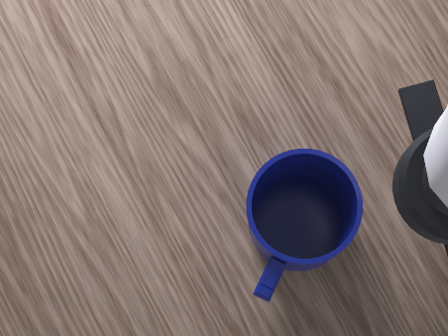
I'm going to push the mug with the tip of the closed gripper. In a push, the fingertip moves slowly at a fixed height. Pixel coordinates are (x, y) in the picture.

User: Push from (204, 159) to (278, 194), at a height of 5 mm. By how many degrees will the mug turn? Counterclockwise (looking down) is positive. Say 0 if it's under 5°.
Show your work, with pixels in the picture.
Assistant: In the picture, it goes mostly right.
The center of mass is at (296, 223). Projected to the push's height, it's at (294, 228).
The push's line passes above the center of mass.
Pushing right, above the center of mass, turns it clockwise.
Answer: -18
